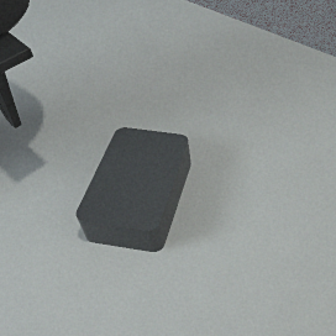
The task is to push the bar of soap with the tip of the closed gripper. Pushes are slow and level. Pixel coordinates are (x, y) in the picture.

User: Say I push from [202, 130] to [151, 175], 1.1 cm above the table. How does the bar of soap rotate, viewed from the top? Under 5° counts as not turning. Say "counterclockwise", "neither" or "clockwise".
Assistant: neither
